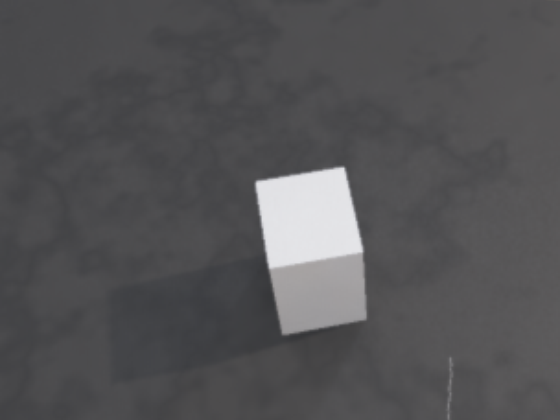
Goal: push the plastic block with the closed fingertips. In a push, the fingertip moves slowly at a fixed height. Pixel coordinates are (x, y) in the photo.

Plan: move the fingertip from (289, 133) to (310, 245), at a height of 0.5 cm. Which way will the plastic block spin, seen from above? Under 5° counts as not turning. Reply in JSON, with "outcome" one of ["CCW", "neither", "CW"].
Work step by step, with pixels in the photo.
In the photo, it goes mostly down.
The center of mass is at (312, 252). Projected to the push's height, it's at (315, 277).
The push's line passes through the center of mass.
Pushing down, through the center of mass, slides it with almost no turn.
Answer: {"outcome": "neither"}
